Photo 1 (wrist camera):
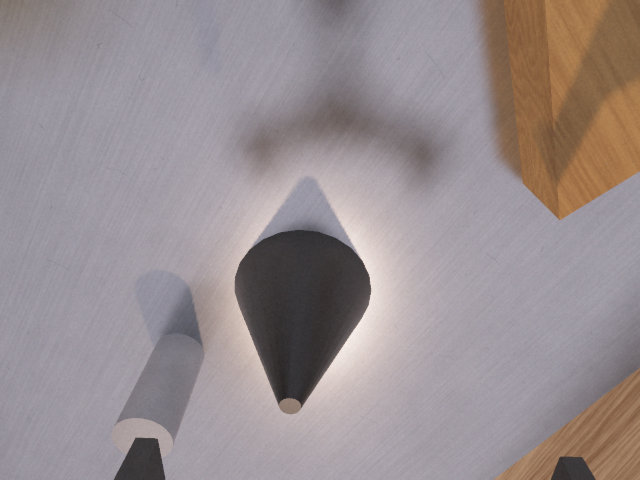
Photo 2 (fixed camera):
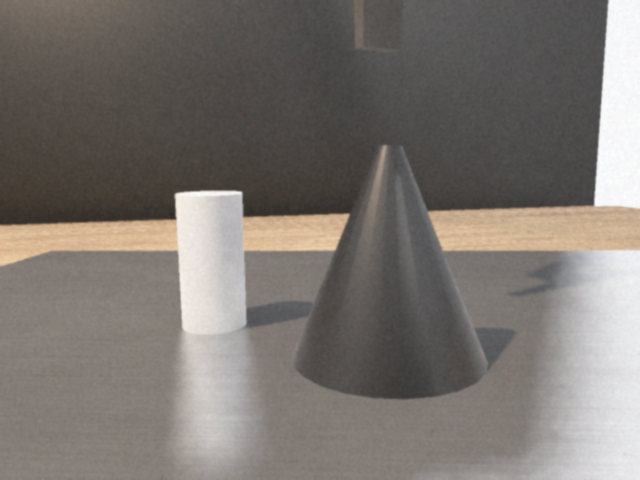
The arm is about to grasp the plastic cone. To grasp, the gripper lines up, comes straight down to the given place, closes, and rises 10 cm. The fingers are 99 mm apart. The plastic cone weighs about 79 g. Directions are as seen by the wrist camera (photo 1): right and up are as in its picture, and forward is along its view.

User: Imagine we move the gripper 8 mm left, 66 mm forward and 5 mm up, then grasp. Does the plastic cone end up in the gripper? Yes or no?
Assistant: Yes

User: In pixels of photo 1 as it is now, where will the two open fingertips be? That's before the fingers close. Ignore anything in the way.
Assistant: (197, 371) and (447, 382)
